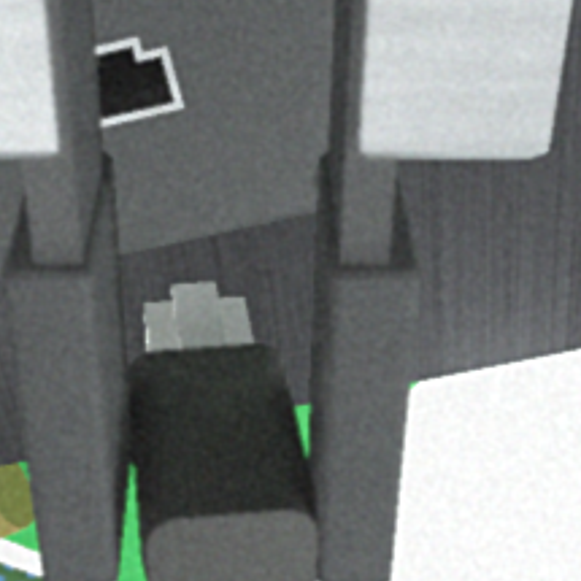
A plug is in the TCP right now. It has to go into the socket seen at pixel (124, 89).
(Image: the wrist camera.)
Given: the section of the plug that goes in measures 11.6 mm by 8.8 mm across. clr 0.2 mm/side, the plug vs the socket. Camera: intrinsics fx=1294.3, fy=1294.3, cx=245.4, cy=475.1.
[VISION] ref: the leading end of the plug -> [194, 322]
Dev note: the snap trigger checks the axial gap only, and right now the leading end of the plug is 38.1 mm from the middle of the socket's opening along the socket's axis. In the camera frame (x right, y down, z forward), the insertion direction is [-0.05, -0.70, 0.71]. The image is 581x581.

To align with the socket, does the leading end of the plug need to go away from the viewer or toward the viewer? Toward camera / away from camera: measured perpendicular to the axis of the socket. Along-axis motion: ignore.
Toward
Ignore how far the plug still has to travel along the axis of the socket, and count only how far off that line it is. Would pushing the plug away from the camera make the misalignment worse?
Yes
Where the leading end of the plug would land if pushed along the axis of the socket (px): [187, 153]
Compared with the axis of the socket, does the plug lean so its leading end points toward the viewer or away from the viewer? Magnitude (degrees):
Away, 5°
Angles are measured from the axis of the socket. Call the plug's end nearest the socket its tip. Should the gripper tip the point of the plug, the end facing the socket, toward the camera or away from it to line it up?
Toward the camera
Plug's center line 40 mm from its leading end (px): [230, 552]
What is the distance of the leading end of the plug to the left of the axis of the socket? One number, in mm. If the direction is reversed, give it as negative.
-8.4
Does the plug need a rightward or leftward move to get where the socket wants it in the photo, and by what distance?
Leftward, 8.4 mm
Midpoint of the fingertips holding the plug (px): [219, 513]
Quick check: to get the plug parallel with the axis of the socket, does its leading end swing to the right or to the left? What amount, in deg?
Right, 3°
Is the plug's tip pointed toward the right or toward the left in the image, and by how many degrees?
Toward the left, 3°
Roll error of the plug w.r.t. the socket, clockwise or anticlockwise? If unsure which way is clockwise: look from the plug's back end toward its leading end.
Clockwise
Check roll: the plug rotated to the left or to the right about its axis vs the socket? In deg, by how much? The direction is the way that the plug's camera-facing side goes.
Right, 13°
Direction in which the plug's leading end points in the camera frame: [-0.12, -0.63, 0.77]
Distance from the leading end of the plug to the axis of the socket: 12.7 mm
